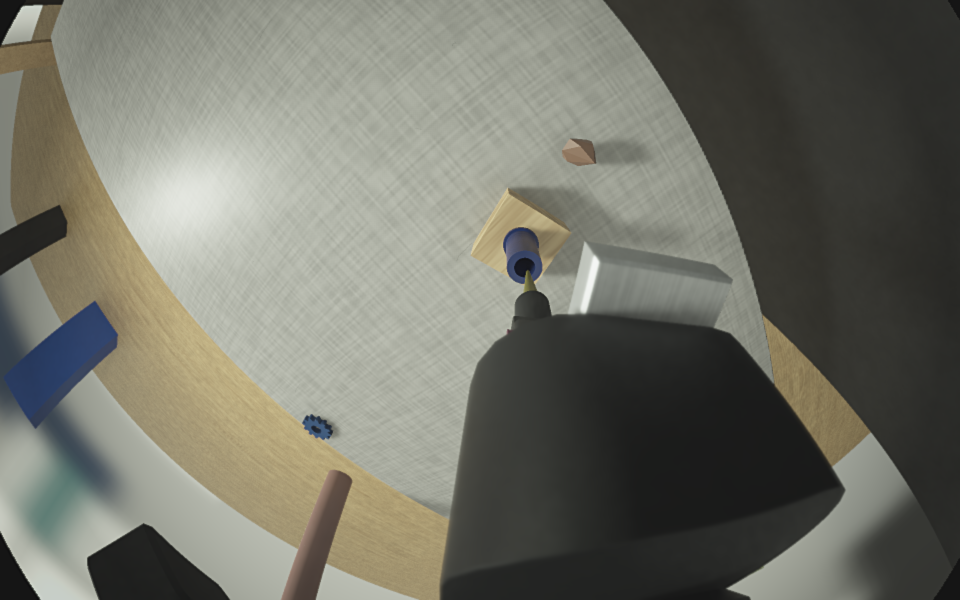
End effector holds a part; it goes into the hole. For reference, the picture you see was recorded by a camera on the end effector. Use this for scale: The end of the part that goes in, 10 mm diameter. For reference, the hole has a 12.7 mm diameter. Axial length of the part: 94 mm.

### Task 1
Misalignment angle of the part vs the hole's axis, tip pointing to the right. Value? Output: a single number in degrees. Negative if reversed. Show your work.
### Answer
Tip at (528, 271)
50 mm back along its center line: (533, 315)
If it were straight, that would be at (535, 316)
The difference has a component of 2.4 px to the left
At about 2.23 px/mm, that's 2.4 / 2.23 = 1.1 mm
Its rear end leans asin(1.1 / 50) = 1° that way, so its tip points to the right
Final answer: 1
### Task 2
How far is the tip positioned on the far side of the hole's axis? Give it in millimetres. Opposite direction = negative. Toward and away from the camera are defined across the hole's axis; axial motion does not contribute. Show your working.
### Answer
Tip at (528, 271), hole at (524, 267)
Gap along the axis ≈ 6.0 mm
Pushed straight in, it lands at (527, 267)
Its miss has a component of 0.7 px further from the camera
Scale that way ≈ 1.55 px/mm
Offset = 0.7 / 1.55 = 0.5 mm
Final answer: 0.5
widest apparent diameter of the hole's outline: 21 px
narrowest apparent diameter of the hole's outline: 20 px
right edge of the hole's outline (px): (535, 265)
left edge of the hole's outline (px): (514, 269)
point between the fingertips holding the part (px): (537, 359)
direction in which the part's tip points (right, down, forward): [0.06, -0.44, 0.90]
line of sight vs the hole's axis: 23°
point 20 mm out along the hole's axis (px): (527, 281)
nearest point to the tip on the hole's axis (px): (525, 271)
